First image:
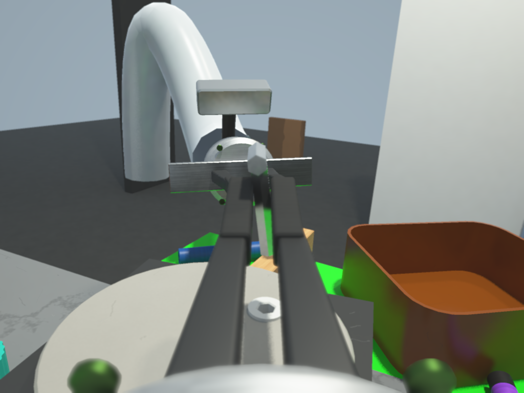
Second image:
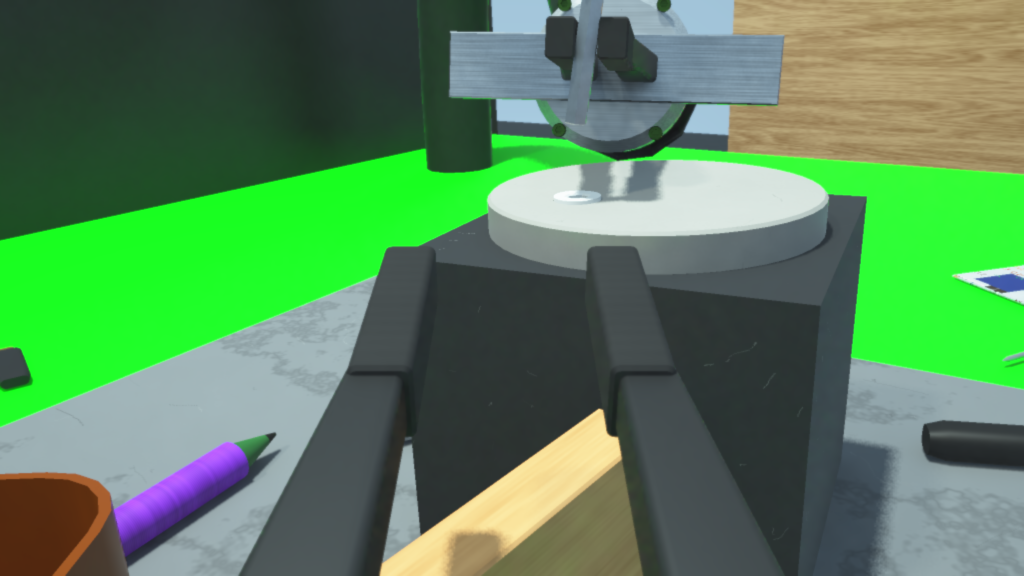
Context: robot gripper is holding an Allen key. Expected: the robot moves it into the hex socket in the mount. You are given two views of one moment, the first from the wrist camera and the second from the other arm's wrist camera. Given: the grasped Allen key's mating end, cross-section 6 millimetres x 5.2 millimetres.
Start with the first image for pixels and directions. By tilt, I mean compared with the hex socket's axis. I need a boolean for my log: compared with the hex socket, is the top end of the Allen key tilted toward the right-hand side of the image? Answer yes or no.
no
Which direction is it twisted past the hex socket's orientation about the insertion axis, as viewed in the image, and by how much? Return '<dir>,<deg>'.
counterclockwise,16
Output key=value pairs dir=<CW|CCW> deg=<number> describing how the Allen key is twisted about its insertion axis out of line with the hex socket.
dir=CCW deg=16
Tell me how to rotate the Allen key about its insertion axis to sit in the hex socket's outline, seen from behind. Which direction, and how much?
Clockwise, 16 degrees
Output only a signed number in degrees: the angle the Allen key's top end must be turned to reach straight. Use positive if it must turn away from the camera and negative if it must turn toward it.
3
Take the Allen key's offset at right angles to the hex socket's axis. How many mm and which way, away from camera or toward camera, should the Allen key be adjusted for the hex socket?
3.1 mm toward the camera.
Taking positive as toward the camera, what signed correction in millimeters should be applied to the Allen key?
+3.1 mm
